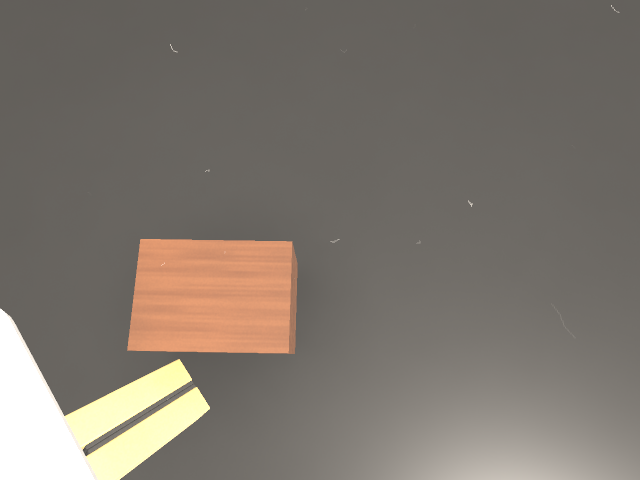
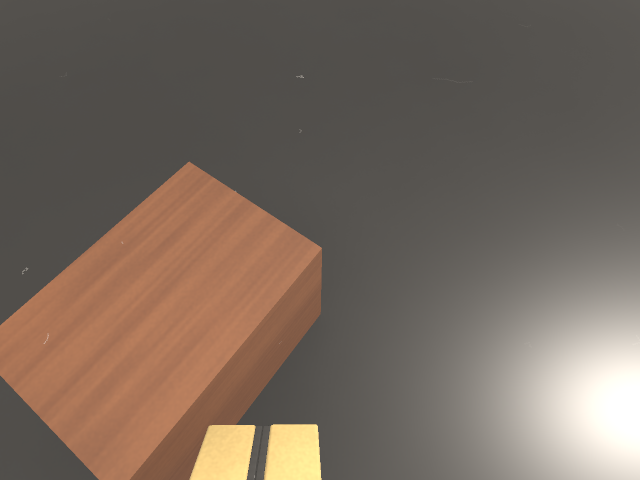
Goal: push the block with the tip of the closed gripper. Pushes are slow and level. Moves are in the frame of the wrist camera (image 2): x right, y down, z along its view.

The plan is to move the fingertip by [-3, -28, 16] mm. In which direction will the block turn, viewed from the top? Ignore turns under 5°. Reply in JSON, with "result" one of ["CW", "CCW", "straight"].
{"result": "CCW"}

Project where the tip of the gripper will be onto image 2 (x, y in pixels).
[261, 307]

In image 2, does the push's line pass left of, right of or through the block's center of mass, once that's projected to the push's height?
Right of it
